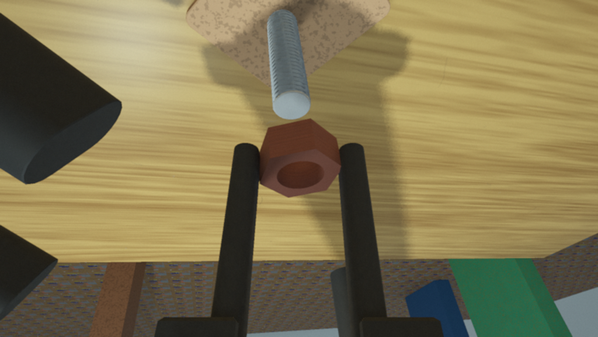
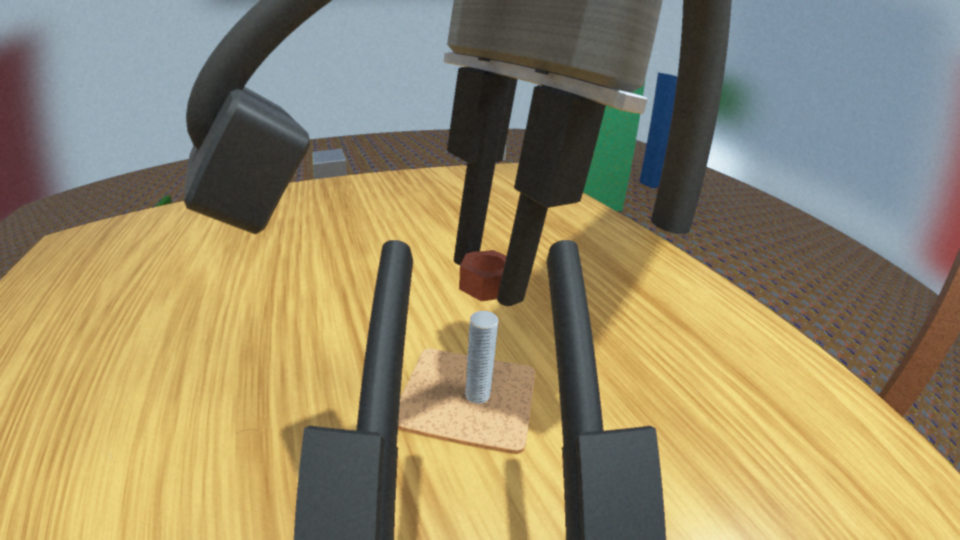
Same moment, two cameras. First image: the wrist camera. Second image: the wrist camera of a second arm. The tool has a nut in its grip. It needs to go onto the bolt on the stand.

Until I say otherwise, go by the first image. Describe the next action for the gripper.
It's lined up and straight, so slide it straight on.
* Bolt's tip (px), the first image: (292, 106)
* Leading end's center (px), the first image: (296, 145)
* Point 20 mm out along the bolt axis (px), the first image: (296, 144)
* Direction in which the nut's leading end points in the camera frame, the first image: [-0.10, -0.81, 0.58]
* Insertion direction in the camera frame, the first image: [-0.10, -0.81, 0.58]
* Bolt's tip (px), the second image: (484, 318)
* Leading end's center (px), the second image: (486, 286)
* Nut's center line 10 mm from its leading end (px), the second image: (488, 269)
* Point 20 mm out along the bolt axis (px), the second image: (486, 287)
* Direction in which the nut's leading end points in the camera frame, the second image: [-0.06, 0.87, 0.50]
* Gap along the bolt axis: 20.9 mm
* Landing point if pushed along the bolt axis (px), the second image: (484, 318)
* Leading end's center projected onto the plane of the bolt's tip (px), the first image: (292, 106)
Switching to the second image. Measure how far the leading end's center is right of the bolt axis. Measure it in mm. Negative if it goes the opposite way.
-0.1
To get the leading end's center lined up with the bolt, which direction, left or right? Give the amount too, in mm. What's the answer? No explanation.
Right, 0.1 mm
